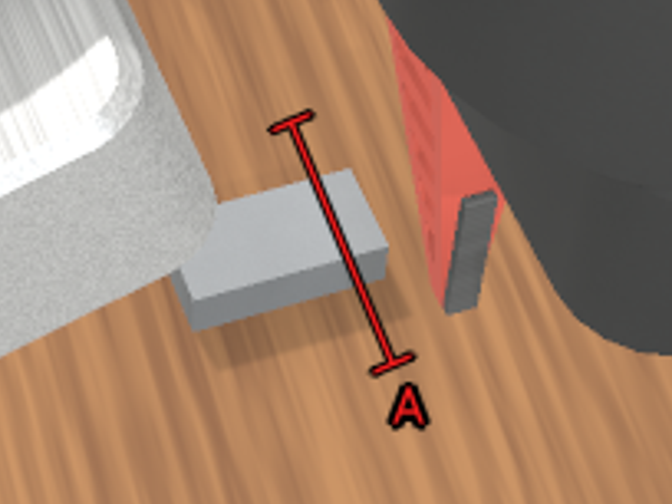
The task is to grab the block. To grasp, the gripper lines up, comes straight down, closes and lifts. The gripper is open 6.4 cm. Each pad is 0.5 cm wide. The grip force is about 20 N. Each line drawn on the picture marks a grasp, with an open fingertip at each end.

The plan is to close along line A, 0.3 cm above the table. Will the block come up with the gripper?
Yes.
